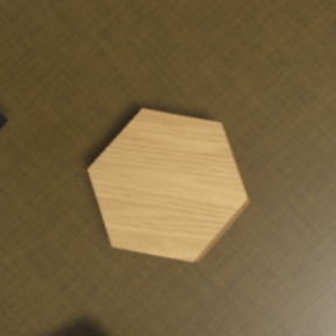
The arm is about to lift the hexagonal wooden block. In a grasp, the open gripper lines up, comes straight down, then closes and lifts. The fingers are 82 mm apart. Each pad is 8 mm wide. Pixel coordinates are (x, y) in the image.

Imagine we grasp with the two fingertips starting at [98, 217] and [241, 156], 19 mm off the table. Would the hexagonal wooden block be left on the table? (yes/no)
no
